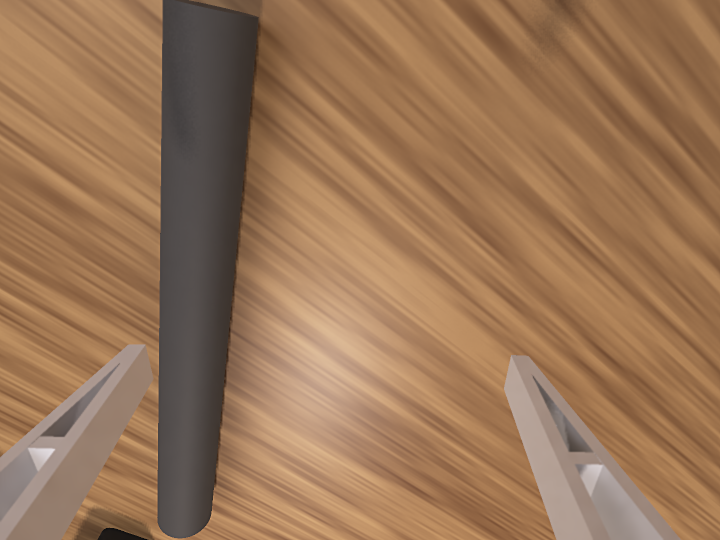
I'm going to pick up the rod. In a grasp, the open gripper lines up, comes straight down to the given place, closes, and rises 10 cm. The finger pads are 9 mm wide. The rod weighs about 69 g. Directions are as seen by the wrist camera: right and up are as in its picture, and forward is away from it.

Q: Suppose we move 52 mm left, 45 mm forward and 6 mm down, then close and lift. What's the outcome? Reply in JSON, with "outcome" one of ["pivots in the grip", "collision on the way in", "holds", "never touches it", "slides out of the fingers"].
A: {"outcome": "never touches it"}
